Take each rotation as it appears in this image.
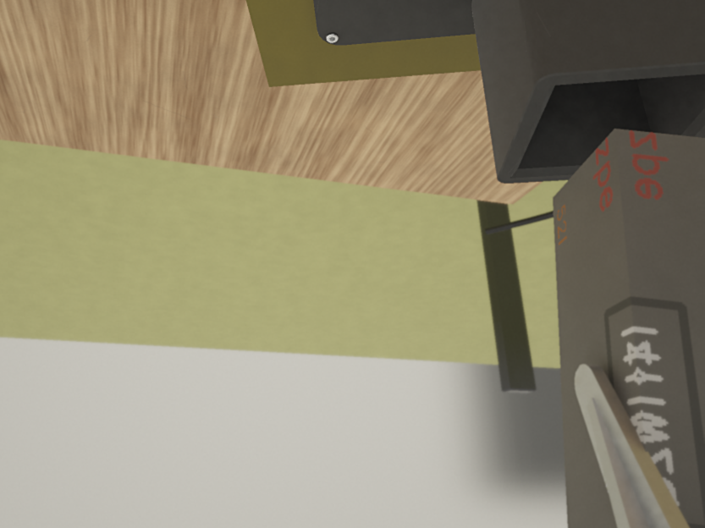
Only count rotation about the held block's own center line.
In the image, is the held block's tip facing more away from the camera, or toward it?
Away
